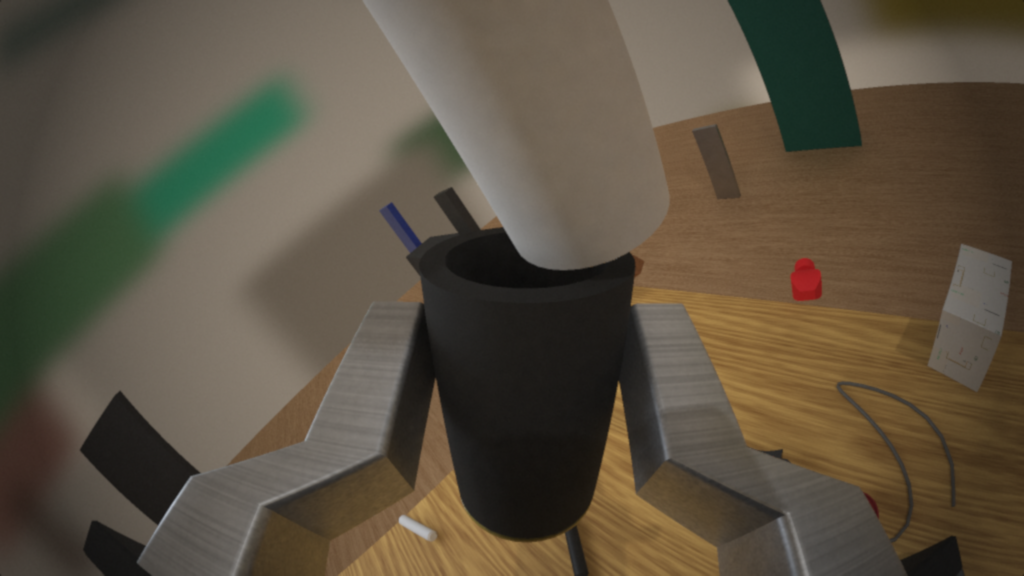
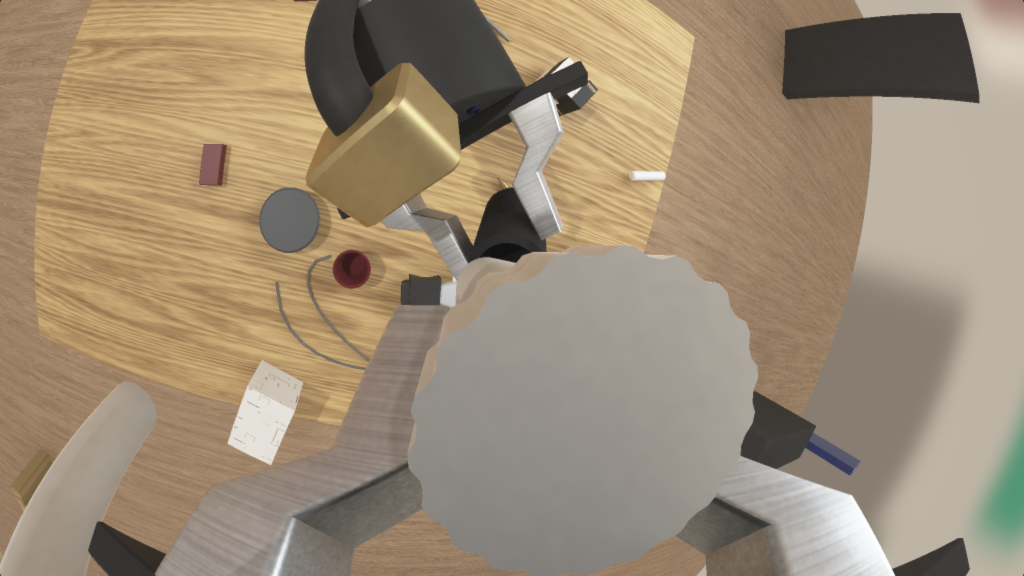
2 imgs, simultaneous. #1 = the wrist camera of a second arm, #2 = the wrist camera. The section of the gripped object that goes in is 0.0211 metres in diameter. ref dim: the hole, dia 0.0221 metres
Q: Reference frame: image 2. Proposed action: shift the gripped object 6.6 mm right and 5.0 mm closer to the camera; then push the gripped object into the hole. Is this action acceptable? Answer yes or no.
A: No. Swing the gripped object's tail end 7° left and 30° farther from the camera, pivoting on its leading end. Then make that move, and push it straight in.
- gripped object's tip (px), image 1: [590, 215]
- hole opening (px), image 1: [527, 253]
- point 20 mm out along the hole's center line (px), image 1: [525, 100]
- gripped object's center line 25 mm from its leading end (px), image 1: [506, 31]
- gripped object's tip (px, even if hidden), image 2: [486, 287]
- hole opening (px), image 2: [507, 270]
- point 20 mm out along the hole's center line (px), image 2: [503, 303]
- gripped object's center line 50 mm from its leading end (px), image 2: [503, 309]
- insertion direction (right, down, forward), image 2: [0.05, -0.56, 0.83]
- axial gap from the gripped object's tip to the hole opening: 5.3 mm
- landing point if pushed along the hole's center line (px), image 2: [487, 279]
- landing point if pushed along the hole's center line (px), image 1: [589, 254]
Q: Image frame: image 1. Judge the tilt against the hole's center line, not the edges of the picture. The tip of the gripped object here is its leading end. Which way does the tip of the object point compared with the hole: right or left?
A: Right
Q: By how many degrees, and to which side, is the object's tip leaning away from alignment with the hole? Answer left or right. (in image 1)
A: 22 degrees, right
